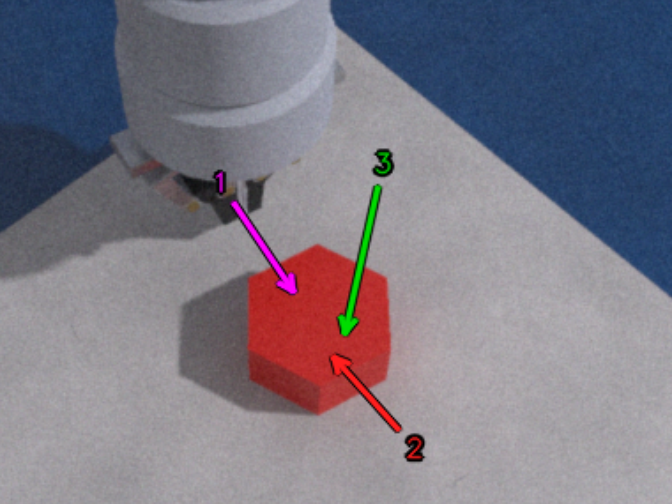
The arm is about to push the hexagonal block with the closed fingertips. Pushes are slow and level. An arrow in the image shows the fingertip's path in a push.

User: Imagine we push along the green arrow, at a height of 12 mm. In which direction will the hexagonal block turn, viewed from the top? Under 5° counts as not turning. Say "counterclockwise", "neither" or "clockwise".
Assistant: clockwise
